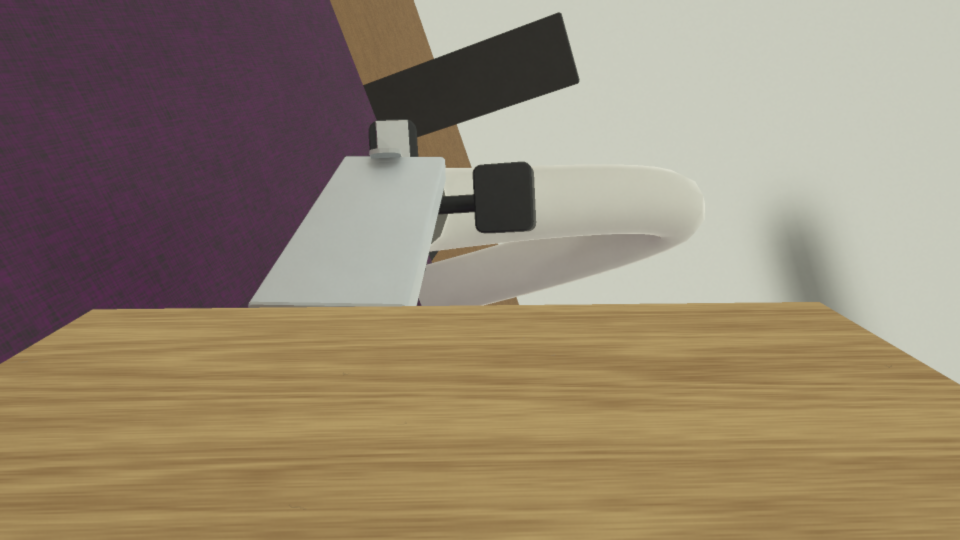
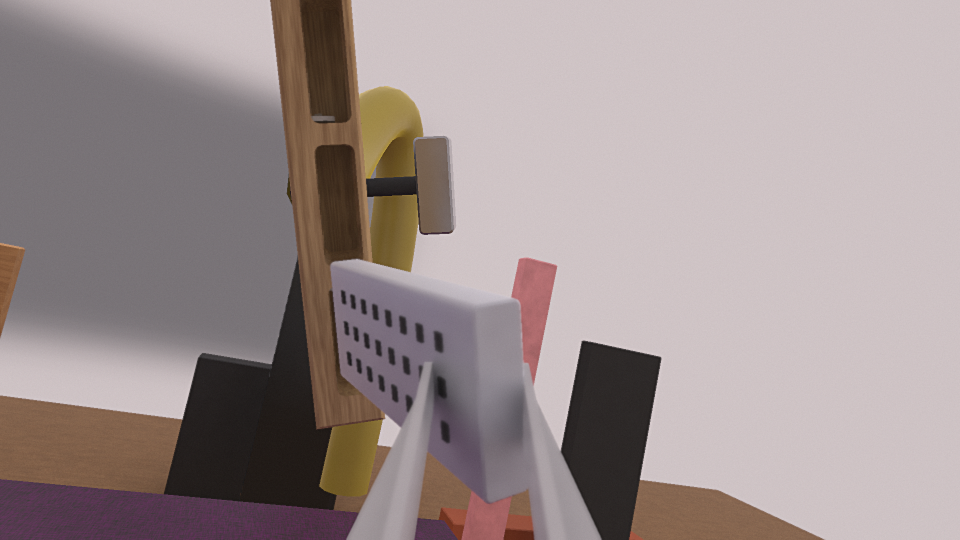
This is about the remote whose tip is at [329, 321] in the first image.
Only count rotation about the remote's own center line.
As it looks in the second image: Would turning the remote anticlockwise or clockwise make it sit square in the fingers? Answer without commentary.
Clockwise
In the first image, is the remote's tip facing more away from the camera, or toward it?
Toward
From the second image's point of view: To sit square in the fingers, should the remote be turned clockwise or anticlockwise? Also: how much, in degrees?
5 degrees clockwise
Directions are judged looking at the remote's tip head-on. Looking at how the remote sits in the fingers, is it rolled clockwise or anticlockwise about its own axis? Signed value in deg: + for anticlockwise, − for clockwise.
-5
